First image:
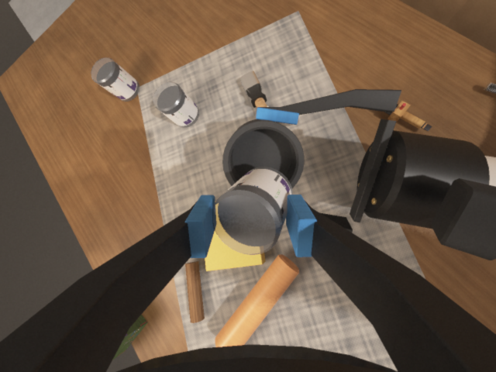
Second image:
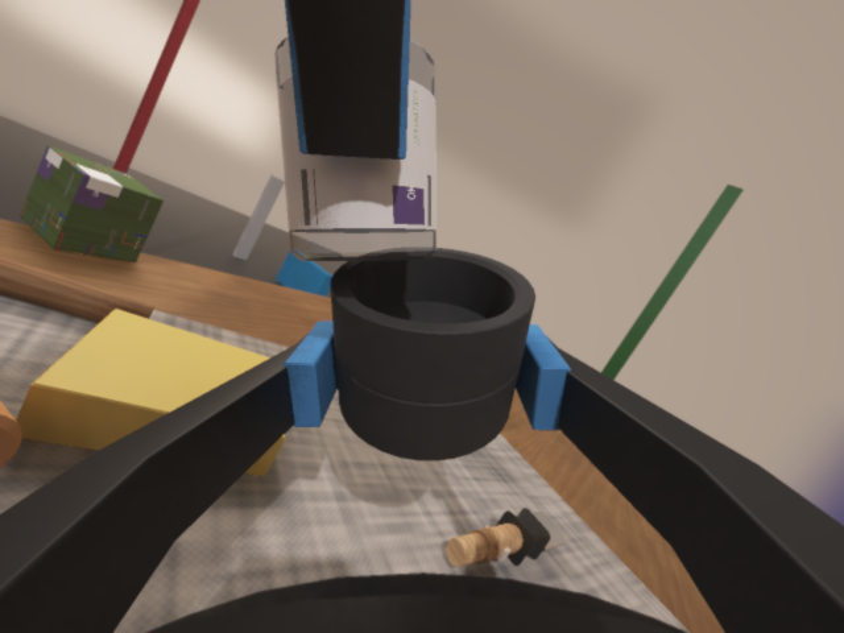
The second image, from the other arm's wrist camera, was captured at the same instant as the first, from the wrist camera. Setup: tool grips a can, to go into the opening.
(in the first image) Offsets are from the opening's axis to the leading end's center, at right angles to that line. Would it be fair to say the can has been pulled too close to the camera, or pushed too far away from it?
pushed

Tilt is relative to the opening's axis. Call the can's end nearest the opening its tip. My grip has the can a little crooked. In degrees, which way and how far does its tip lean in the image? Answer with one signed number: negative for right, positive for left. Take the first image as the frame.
-18.3°

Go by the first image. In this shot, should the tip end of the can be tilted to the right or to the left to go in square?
It should be tilted to the left.
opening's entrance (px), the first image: (263, 163)
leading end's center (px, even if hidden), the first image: (266, 191)
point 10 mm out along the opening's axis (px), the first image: (264, 166)
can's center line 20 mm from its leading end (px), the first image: (258, 203)
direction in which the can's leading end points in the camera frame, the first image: [0.30, -0.33, 0.89]
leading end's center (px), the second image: (366, 258)
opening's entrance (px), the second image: (433, 279)
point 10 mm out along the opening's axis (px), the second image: (436, 247)
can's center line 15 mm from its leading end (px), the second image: (363, 201)
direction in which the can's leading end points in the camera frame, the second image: [0.01, 0.98, 0.19]
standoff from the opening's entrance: 7.0 mm
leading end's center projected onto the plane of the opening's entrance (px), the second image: (366, 281)
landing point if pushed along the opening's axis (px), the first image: (265, 188)

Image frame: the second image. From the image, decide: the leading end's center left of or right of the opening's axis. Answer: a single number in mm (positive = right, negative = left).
-19.5

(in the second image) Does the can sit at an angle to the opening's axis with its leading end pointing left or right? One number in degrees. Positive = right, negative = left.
3.0
